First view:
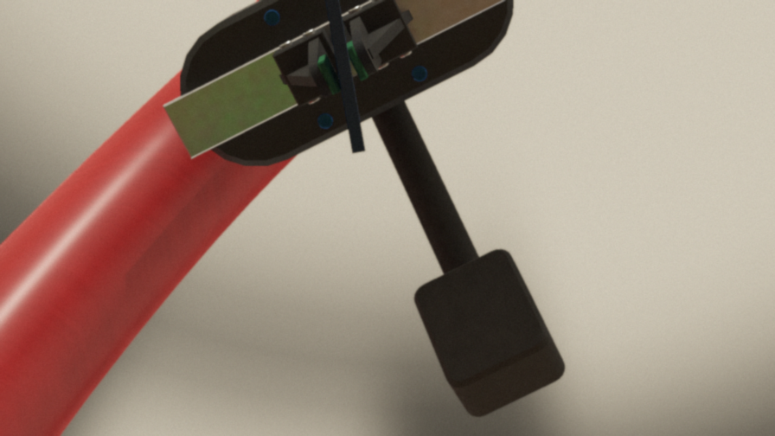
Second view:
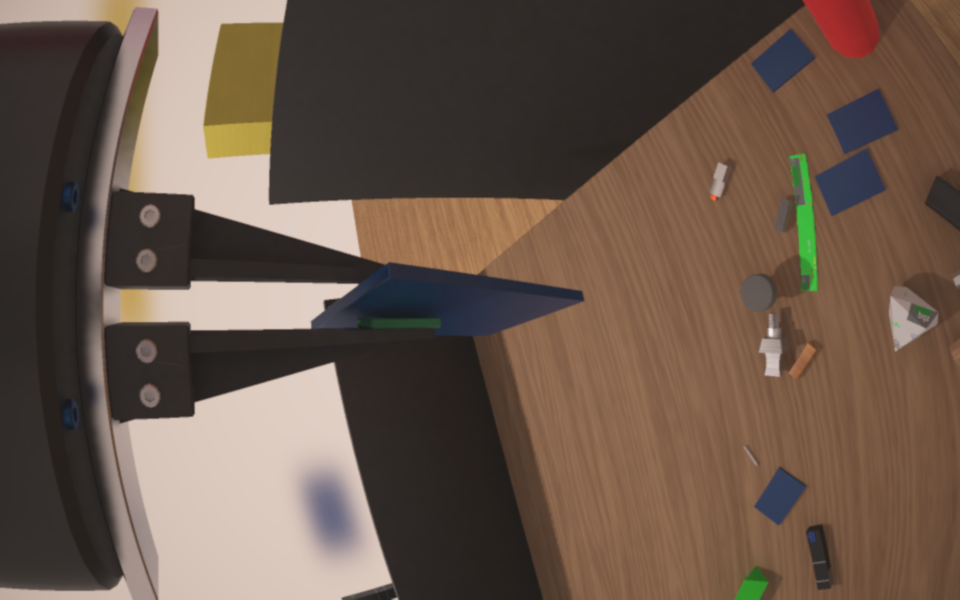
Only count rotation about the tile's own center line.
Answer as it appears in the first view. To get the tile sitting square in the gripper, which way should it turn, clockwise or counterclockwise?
Counterclockwise
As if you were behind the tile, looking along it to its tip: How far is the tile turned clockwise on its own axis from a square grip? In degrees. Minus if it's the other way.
-17
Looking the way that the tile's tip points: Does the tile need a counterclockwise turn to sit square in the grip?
No
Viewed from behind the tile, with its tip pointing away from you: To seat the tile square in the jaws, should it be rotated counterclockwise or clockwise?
Clockwise
